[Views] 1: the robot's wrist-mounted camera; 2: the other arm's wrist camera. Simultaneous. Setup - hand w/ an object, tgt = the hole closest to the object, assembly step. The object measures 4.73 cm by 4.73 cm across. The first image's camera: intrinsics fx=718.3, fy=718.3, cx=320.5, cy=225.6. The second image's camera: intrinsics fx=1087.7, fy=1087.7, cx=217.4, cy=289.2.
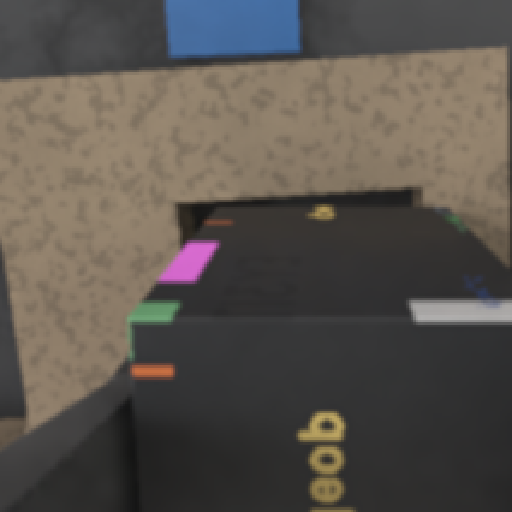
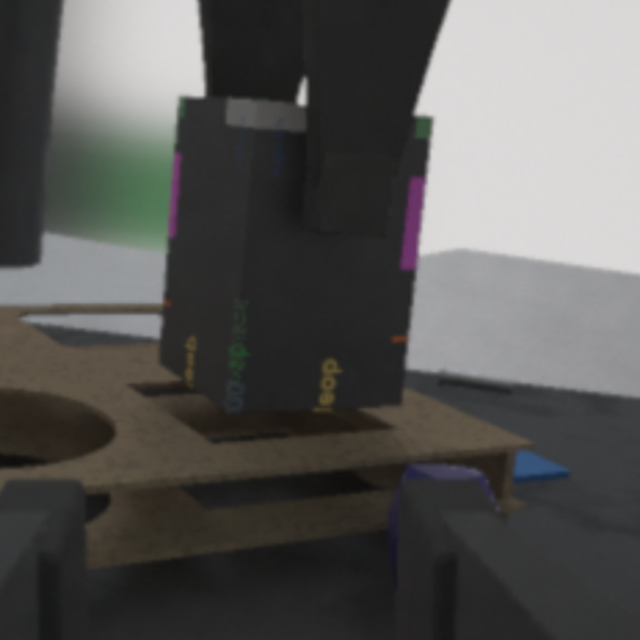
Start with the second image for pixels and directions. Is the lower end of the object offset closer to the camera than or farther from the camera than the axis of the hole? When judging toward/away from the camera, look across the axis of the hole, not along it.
Closer
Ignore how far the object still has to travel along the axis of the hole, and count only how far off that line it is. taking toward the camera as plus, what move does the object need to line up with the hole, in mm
-3.9 mm
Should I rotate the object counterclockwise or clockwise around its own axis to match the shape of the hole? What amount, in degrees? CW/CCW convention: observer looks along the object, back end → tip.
4 degrees counterclockwise
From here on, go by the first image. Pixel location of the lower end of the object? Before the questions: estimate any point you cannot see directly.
(332, 314)
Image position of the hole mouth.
(307, 313)
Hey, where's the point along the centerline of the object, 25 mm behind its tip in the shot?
(334, 359)
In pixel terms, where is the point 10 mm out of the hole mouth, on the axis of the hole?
(306, 328)
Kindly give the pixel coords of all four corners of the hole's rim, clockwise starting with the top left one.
(175, 202), (423, 186), (431, 416), (199, 430)
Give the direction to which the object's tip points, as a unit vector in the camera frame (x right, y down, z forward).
[0.00, -0.20, 0.98]
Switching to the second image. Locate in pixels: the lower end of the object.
(274, 384)
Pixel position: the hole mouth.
(256, 405)
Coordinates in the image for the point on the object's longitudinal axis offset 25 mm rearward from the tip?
(283, 290)
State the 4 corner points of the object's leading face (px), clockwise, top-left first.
(157, 364), (310, 360), (401, 407), (229, 414)
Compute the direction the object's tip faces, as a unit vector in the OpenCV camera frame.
[-0.08, 0.98, 0.17]
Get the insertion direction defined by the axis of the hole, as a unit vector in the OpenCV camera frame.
[-0.08, 0.98, 0.17]
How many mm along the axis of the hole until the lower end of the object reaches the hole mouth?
7.1 mm
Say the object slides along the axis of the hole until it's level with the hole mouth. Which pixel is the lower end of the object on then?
(272, 410)
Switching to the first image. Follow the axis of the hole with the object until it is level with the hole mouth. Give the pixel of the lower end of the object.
(331, 304)
